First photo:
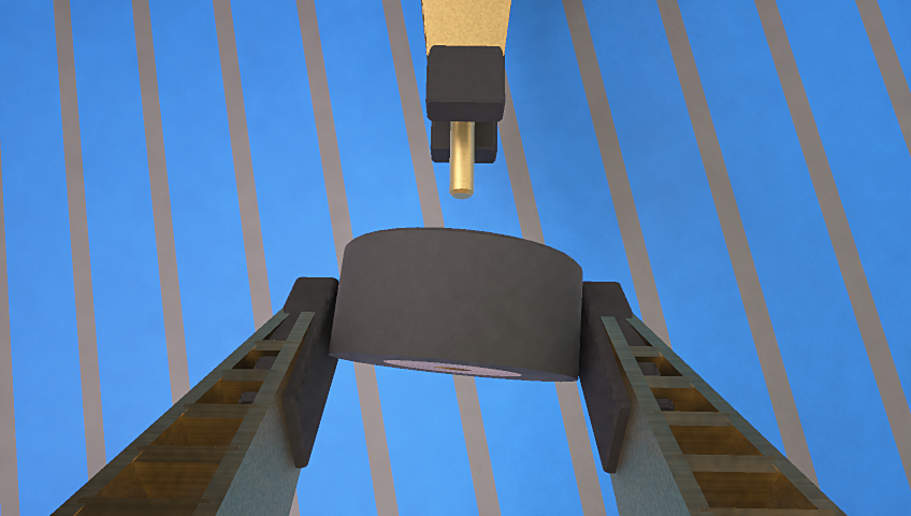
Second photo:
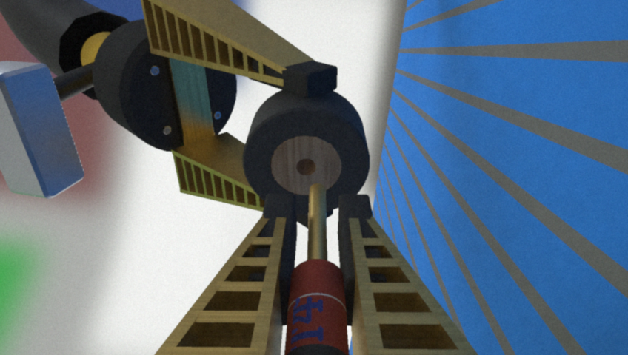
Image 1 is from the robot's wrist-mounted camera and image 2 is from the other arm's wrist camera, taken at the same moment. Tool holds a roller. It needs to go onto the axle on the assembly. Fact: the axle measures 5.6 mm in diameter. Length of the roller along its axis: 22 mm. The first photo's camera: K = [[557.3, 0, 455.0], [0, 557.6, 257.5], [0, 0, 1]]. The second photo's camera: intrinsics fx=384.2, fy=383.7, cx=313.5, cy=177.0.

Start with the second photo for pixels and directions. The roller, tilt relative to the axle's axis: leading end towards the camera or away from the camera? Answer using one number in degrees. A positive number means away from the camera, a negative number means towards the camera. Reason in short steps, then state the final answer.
Leading end at (306, 167)
20 mm back along its center line: (307, 141)
If it were straight, that would be at (307, 145)
The difference has a component of 3.5 px towards the camera
At about 2.11 px/mm, that's 3.5 / 2.11 = 1.7 mm
Its back end leans asin(1.7 / 20) = 5° that way, so its leading end points away from the camera
Answer: 5
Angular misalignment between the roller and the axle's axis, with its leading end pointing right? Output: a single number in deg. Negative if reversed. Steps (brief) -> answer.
Leading end at (306, 167)
20 mm back along its center line: (307, 141)
If it were straight, that would be at (307, 145)
The difference has a component of 0.3 px left
At about 2.32 px/mm, that's 0.3 / 2.32 = 0.1 mm
Its back end leans asin(0.1 / 20) = 0° that way
Answer: 0
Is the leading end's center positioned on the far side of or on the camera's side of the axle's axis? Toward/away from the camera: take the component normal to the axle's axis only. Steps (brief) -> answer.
The second photo: leading end at (306, 167), axle at (317, 189)
The first photo: leading end at (463, 263), axle at (461, 196)
Let g be the gap along the axis, d the offset away from the second photo's camera, and s the offset to the right in the second photo
s ≈ -4.4 mm
In the second photo it looks 8.4 mm out along the axis: 0.53 g - 0.85 d - 0.03 s = 8.4
In the first photo it looks 14.0 mm out along the axis: 0.94 g - 0.01 d + 0.35 s = 14.0
Solving: g = 16.5 mm, d = 0.6 mm
Answer: far side
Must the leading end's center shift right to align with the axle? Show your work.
Leading end at (306, 167), axle at (317, 189)
Gap along the axis ≈ 16.6 mm
Pushed straight on, it lands at (304, 190)
Its miss has a component of 12.7 px left
Scale that way ≈ 2.87 px/mm
Offset = 12.7 / 2.87 = 4.4 mm
Answer: yes
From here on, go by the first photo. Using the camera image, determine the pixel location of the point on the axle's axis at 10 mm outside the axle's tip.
(460, 238)
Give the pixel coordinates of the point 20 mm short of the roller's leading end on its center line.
(453, 358)
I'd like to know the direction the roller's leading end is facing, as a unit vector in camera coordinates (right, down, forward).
[0.10, -0.96, 0.25]
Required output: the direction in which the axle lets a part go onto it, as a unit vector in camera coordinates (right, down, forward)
[0.02, -0.97, 0.25]
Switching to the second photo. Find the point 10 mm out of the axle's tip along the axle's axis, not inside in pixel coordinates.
(317, 174)
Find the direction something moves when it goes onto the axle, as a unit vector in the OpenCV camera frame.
[-0.01, 0.50, -0.86]
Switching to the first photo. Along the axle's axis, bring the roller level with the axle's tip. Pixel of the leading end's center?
(463, 188)
